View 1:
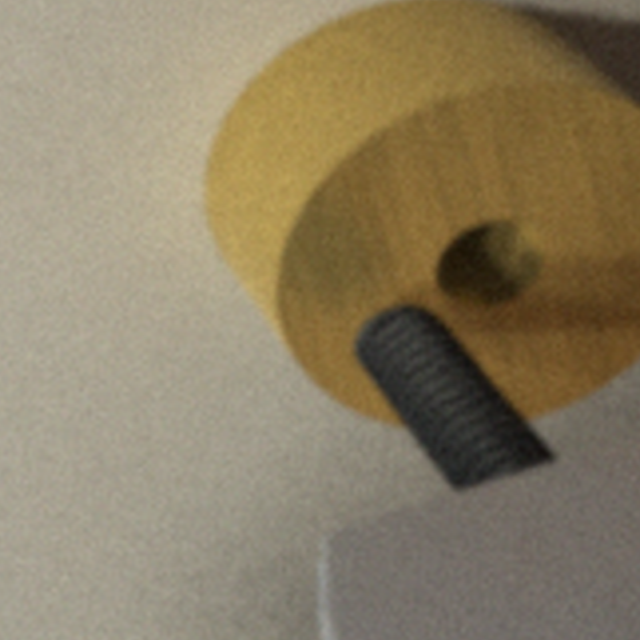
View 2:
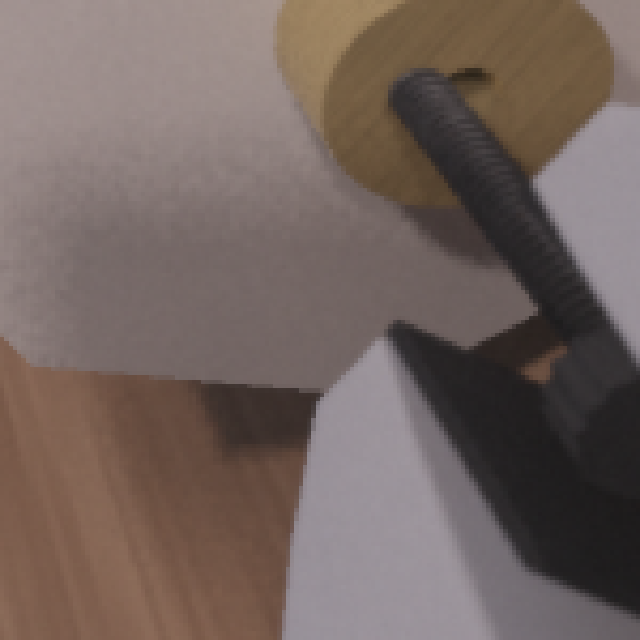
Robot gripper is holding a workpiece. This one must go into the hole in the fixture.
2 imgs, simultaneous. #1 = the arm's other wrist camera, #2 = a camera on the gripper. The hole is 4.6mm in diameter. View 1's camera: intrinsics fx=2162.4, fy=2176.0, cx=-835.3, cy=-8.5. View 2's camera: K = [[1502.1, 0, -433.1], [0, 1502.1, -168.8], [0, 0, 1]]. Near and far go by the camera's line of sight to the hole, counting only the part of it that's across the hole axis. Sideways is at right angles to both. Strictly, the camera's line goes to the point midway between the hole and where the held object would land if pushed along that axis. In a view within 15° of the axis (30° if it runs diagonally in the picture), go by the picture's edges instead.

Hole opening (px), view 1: (489, 264)
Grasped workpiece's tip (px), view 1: (397, 339)
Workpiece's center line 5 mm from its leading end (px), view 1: (450, 405)
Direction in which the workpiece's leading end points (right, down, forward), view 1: [0.07, -0.42, 0.90]
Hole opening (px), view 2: (466, 97)
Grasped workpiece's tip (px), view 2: (417, 91)
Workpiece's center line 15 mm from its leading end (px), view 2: (537, 246)
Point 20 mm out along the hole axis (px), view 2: (639, 309)
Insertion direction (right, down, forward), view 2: [0.07, -0.42, 0.90]
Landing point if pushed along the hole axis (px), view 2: (400, 68)
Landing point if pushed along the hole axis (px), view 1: (372, 306)
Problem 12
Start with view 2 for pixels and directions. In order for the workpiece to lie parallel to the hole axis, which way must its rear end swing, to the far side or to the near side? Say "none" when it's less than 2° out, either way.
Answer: none
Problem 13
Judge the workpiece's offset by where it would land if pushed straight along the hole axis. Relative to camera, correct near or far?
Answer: Far
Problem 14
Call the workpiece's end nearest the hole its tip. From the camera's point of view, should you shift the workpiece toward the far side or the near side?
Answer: The far side
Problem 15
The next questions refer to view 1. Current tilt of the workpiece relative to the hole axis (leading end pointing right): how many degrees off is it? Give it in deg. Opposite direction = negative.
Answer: 0
